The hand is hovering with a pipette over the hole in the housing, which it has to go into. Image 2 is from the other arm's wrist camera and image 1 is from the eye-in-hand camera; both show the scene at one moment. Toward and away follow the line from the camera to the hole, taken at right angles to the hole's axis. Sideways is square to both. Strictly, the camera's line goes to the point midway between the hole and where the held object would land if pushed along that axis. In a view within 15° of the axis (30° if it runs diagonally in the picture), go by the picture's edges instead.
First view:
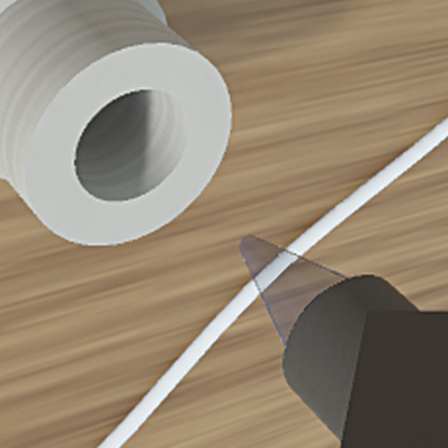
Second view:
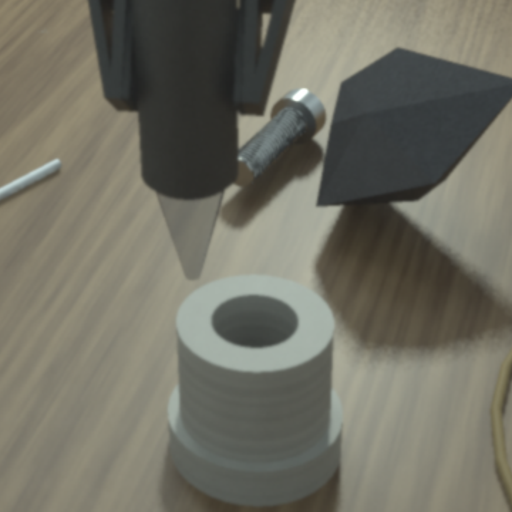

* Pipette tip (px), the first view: (247, 243)
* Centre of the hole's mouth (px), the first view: (133, 146)
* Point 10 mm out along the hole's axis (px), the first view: (174, 187)
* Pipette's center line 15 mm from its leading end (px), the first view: (320, 315)
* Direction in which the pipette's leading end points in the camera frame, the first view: [-0.61, -0.36, 0.71]
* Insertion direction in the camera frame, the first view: [-0.61, -0.36, 0.71]
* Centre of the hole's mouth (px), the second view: (254, 320)
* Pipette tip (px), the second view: (192, 276)
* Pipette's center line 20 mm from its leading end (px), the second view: (189, 167)
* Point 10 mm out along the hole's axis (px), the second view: (254, 271)
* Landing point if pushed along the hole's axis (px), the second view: (194, 342)
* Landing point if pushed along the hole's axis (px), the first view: (191, 188)

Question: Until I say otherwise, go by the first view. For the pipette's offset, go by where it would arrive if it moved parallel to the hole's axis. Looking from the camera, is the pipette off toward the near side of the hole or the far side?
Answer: Far side

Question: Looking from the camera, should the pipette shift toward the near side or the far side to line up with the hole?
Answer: Near side
